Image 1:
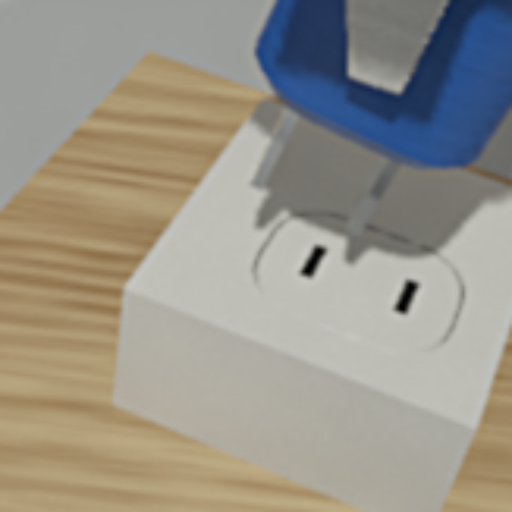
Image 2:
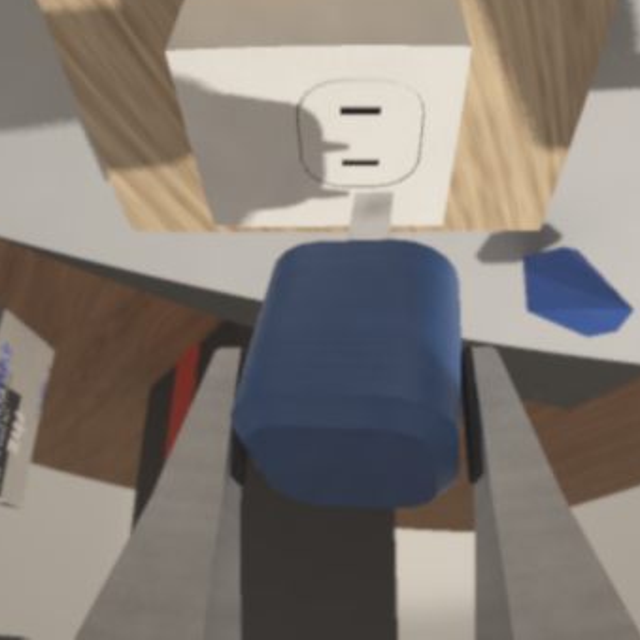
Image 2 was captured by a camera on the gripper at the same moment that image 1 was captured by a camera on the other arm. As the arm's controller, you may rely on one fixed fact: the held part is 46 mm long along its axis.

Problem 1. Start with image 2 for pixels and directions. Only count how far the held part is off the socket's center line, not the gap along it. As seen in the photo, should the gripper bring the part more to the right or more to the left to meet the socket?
It should bring it more to the left.
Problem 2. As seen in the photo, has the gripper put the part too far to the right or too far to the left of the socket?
It has put it too far to the right.
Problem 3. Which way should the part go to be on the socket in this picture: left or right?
left
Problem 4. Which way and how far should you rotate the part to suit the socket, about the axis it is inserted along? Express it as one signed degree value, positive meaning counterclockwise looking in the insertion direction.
-9°
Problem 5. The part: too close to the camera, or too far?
Too far
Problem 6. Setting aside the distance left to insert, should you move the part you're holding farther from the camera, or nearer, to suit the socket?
Nearer
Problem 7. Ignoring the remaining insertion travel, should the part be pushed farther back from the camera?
No.
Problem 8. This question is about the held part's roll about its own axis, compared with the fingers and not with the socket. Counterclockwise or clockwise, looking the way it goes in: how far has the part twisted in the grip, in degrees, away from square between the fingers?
counterclockwise, 8 degrees
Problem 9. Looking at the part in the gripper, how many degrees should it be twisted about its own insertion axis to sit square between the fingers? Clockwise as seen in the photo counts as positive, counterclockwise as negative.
8°
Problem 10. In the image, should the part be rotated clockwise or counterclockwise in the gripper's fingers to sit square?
clockwise
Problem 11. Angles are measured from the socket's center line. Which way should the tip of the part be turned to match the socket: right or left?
Left
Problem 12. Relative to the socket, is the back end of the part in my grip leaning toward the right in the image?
No
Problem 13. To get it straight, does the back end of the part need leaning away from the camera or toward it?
Away from the camera
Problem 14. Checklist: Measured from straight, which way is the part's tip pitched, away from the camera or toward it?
The tip is pitched 12° away from the camera.
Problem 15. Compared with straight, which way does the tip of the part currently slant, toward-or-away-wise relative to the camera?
Away from the camera
